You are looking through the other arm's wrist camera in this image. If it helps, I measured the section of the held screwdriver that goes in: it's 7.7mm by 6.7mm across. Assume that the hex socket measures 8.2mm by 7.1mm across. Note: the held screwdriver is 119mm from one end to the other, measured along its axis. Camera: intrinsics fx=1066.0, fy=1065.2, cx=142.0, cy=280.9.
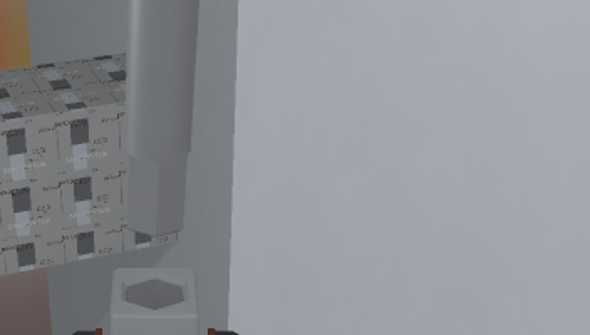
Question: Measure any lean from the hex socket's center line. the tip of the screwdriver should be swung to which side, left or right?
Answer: right
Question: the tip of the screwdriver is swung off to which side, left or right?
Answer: left
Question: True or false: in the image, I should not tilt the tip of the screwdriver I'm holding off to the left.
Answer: True
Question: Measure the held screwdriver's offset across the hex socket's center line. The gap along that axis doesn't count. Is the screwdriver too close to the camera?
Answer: Yes.
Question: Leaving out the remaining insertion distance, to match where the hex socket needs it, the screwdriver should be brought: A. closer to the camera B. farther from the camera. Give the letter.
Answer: B
